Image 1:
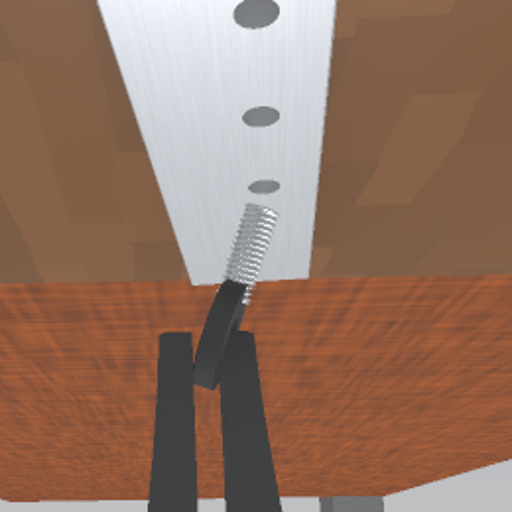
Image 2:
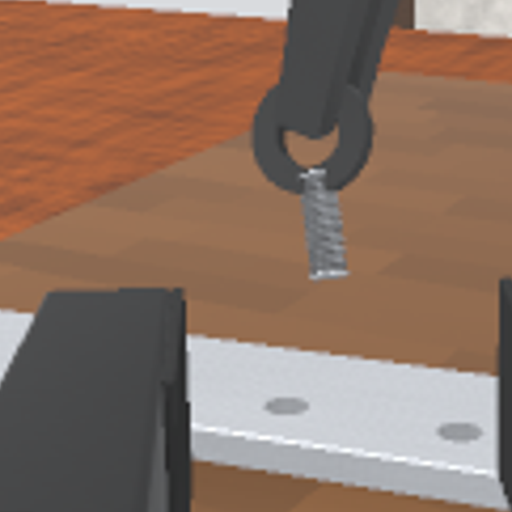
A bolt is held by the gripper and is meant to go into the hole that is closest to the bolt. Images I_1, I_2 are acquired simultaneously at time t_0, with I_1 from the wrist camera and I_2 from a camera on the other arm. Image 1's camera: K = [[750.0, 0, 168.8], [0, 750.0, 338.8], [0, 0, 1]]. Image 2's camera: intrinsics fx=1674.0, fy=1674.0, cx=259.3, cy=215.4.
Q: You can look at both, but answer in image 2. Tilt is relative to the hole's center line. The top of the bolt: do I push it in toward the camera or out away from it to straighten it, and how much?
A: In toward the camera, 26 degrees
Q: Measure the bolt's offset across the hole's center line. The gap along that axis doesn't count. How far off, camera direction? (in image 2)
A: 2.0 mm too close to the camera.
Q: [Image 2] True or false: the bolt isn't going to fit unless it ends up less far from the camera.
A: False
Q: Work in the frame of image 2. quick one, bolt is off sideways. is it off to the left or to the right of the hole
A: to the right
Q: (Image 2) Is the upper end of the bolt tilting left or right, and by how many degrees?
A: Left, 6 degrees
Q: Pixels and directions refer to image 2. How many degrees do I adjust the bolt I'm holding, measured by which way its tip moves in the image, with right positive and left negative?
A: -6°
